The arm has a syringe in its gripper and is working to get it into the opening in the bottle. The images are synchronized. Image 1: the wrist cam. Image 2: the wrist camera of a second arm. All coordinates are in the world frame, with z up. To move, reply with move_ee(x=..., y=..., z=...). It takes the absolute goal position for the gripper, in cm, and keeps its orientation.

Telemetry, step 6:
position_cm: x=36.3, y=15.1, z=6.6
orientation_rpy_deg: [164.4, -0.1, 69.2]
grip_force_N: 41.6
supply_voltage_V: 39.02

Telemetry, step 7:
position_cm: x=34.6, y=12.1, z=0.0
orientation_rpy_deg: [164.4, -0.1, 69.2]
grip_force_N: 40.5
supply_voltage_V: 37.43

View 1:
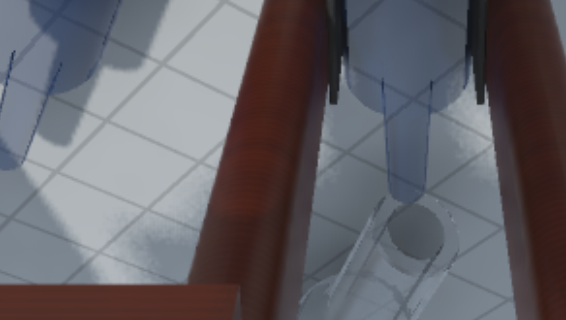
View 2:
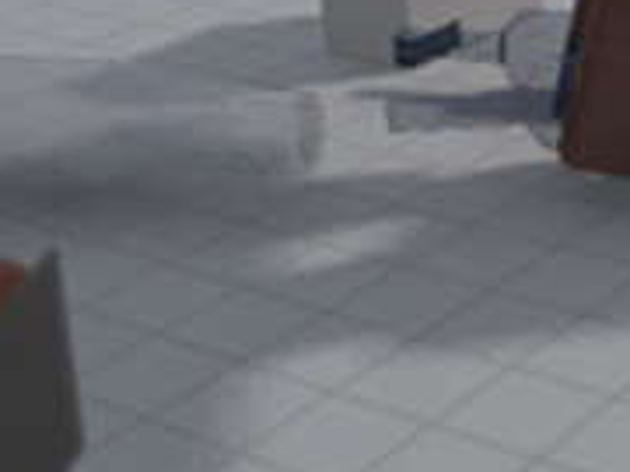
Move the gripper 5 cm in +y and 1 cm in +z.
move_ee(x=34.6, y=17.1, z=1.0)

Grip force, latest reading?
40.5 N
